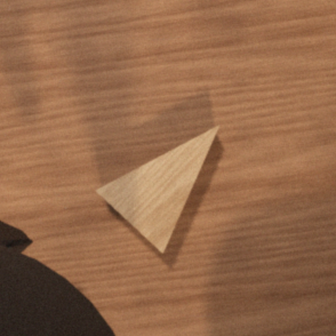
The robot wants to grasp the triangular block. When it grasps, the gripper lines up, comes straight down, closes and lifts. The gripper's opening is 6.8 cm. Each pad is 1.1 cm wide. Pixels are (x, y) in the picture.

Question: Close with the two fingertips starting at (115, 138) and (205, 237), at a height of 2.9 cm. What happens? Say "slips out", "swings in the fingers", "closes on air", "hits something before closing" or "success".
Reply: closes on air
